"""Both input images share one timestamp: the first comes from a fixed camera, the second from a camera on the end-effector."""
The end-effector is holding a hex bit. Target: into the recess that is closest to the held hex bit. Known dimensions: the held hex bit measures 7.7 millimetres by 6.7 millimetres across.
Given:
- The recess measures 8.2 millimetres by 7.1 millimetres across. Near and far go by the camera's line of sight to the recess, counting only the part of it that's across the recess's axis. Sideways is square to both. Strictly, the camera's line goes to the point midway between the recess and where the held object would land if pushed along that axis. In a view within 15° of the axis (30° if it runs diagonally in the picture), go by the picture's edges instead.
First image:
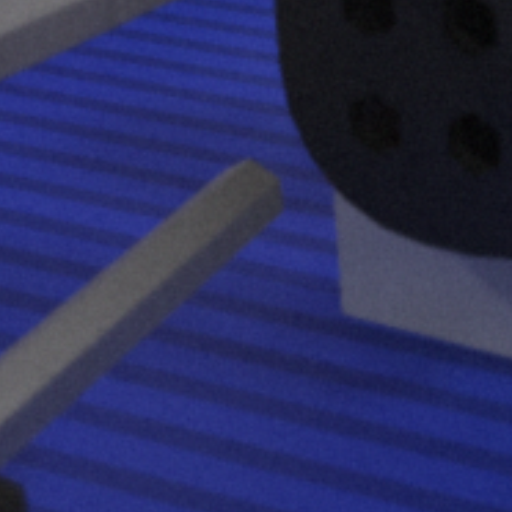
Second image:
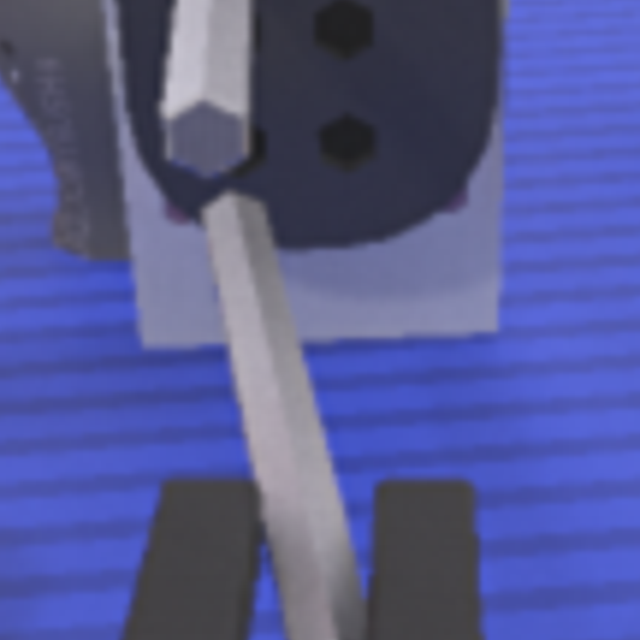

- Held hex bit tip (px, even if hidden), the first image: (256, 188)
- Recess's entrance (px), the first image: (375, 123)
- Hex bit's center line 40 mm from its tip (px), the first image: (25, 389)
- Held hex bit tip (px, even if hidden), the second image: (233, 220)
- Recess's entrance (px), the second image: (238, 148)
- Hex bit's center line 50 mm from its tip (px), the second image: (295, 491)
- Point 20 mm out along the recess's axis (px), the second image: (236, 220)
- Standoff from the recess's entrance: 21.9 mm
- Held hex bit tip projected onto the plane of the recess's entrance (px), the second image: (236, 141)
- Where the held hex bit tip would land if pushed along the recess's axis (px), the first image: (373, 116)
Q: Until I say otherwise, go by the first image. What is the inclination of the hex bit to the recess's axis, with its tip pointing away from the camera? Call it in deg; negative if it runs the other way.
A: +4
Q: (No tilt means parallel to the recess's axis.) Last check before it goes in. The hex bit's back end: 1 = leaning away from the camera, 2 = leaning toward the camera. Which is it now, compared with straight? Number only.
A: 2
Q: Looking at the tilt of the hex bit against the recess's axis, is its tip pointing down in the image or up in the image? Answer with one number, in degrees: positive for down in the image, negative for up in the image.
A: -6
